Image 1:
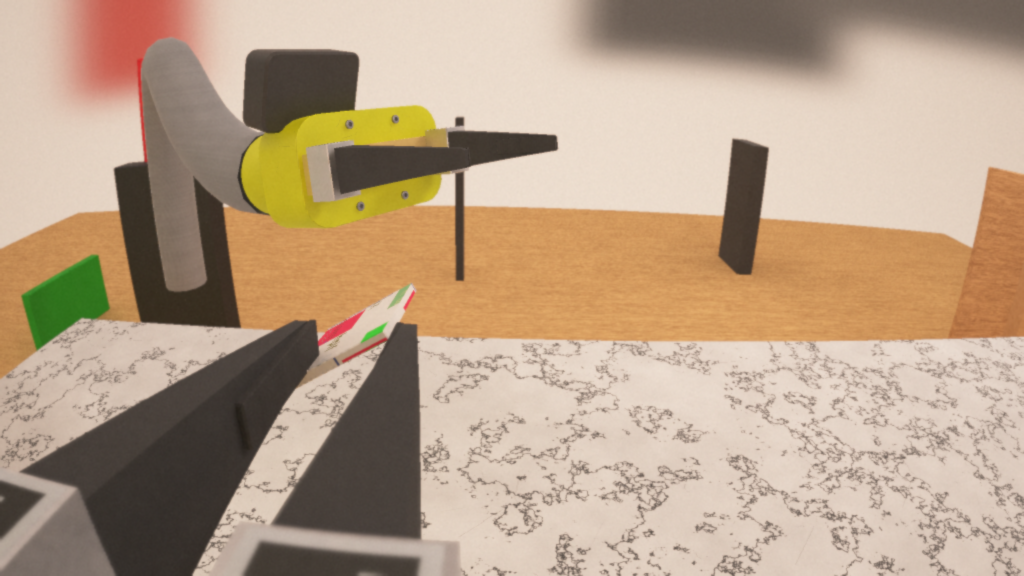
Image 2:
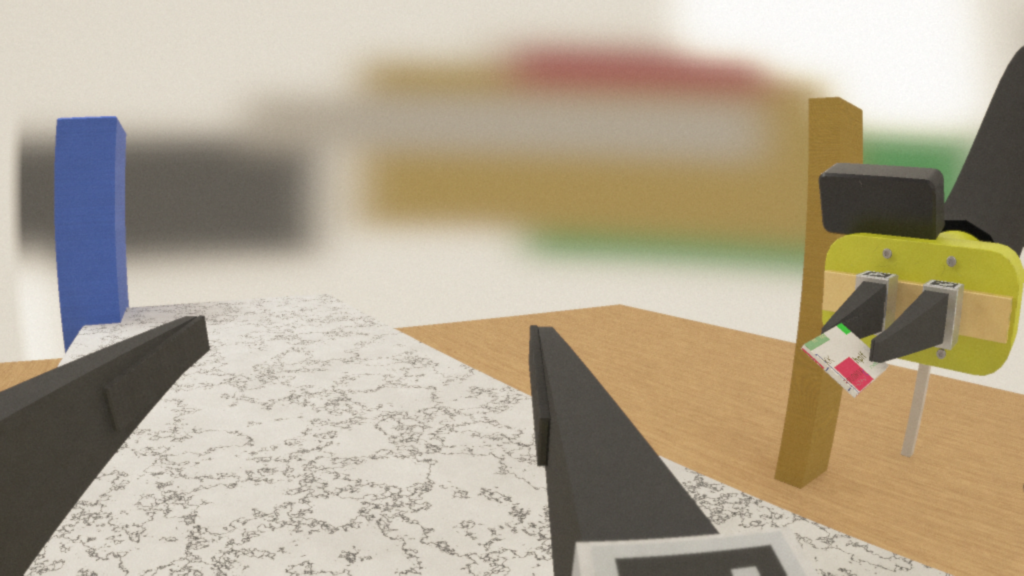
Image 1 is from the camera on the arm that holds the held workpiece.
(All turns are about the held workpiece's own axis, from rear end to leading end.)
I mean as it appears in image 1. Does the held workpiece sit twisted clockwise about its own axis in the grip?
No
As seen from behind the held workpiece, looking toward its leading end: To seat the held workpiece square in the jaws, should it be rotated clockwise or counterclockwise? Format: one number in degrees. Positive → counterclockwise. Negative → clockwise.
-30
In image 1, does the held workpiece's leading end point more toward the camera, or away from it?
Away
